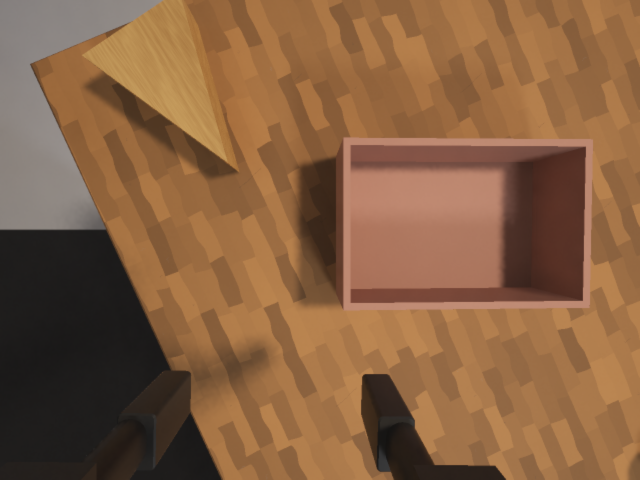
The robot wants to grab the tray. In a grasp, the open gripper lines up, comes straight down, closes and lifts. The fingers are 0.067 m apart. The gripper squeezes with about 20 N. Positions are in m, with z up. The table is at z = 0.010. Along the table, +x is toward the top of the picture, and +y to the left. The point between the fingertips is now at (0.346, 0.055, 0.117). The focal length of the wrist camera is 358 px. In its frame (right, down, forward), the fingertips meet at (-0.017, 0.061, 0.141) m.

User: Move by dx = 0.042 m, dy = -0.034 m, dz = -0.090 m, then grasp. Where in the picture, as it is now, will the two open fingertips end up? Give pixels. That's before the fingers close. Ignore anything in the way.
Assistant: (289, 263) and (392, 266)

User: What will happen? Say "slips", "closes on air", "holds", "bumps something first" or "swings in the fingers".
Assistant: holds

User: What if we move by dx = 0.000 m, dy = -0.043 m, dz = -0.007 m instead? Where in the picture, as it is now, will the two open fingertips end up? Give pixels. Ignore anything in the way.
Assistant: (301, 383) and (460, 386)

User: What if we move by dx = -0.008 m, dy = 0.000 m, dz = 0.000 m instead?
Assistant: (191, 411) and (361, 413)

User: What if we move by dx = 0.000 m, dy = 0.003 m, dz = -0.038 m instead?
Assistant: (209, 357) and (343, 359)

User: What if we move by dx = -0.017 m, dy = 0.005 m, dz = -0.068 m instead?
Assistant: (220, 368) and (334, 370)

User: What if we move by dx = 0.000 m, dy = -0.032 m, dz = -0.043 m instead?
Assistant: (280, 353) and (409, 355)

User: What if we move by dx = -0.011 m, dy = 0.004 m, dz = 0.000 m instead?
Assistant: (182, 419) and (352, 421)

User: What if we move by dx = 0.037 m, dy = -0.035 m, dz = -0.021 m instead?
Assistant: (284, 288) and (430, 291)

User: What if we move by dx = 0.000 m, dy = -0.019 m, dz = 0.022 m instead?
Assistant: (227, 421) and (426, 424)
